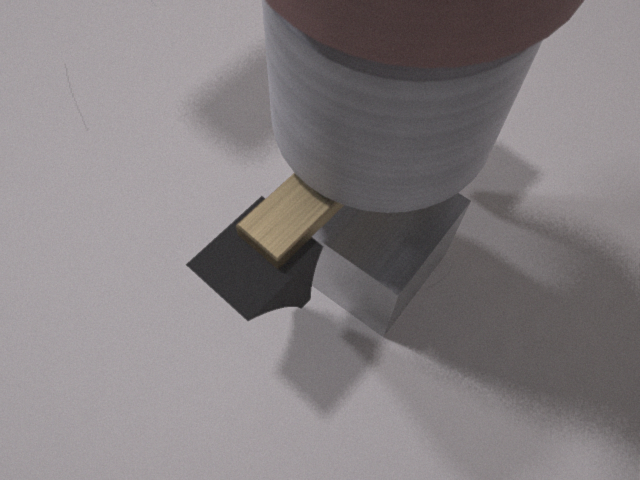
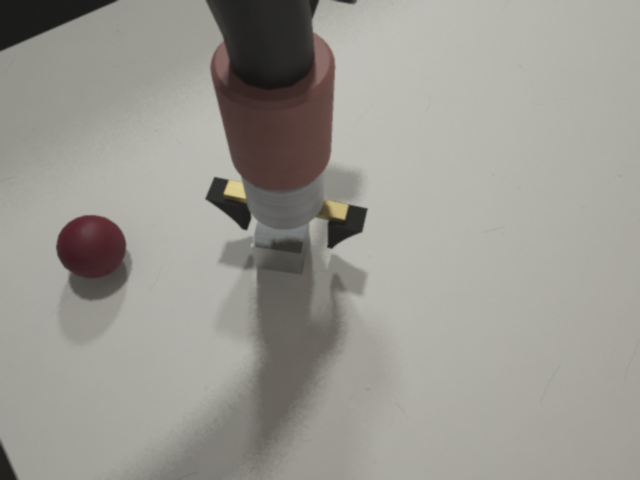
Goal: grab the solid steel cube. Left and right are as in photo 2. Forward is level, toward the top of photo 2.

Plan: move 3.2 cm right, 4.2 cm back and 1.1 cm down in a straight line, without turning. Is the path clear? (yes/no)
no
